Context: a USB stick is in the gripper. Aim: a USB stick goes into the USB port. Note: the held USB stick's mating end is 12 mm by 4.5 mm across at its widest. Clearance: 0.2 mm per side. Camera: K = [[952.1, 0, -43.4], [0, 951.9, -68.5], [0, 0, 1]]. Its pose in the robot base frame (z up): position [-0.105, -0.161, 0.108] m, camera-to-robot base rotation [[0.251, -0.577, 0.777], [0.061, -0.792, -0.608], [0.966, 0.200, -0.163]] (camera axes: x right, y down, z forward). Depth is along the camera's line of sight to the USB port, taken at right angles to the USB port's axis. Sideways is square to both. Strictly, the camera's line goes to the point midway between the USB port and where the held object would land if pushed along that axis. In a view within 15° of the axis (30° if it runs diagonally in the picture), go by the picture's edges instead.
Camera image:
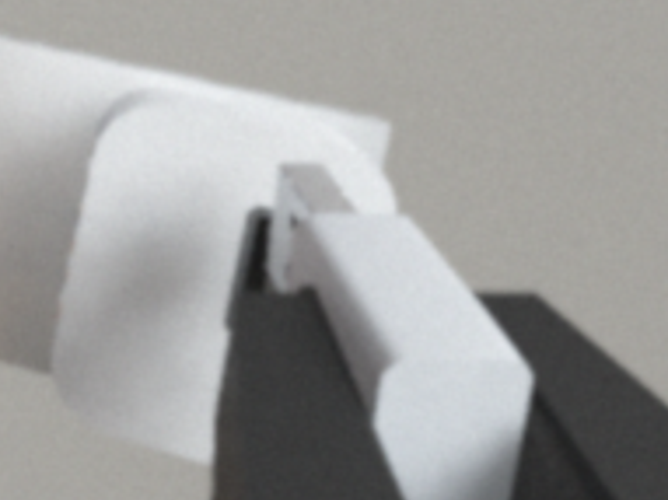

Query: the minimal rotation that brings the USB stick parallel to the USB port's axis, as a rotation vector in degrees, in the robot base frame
[-7, -10, -14]

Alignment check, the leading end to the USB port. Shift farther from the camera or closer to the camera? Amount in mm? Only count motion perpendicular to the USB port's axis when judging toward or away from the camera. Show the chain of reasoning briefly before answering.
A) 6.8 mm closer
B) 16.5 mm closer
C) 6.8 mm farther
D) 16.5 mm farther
Leading end at (294, 216), USB port at (268, 276)
Gap along the axis ≈ 7.6 mm
Pushed straight in, it lands at (281, 196)
Its miss has a component of 66.2 px closer to the camera
Scale that way ≈ 9.71 px/mm
Offset = 66.2 / 9.71 = 6.8 mm
So: C

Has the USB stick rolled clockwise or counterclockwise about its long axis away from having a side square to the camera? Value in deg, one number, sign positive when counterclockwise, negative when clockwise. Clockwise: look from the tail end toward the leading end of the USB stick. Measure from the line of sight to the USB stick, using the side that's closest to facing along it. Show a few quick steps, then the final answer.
Across its leading end, its midline runs from (271, 216) to (317, 216)
Square to the camera, that would run from (274, 227) to (315, 205)
So it's rolled about 33° clockwise
So: -33

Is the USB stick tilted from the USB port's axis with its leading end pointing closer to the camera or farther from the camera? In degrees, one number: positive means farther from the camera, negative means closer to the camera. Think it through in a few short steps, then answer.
If it were straight, the USB stick would be seen about 18° from end-on
It's seen about 36° from end-on
Its tail end leans 36 - 18 = 18° farther from the camera, so its leading end points closer to the camera
So: -18

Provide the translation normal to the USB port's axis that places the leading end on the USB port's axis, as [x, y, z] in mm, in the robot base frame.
[-5.2, -6.9, 0.3]

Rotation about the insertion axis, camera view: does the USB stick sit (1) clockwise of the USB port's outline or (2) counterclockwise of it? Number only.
2

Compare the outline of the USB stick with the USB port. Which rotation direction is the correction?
Clockwise

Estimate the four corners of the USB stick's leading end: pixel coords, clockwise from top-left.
(277, 161), (323, 161), (311, 269), (266, 269)

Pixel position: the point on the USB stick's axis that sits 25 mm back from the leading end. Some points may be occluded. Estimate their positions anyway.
(411, 404)

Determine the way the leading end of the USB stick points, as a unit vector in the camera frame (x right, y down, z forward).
[0.00, -0.26, 0.96]

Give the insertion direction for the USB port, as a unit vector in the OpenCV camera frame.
[0.16, 0.01, 0.99]

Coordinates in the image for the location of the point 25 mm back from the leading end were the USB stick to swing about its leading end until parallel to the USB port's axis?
(358, 312)

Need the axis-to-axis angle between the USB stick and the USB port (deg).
19 degrees
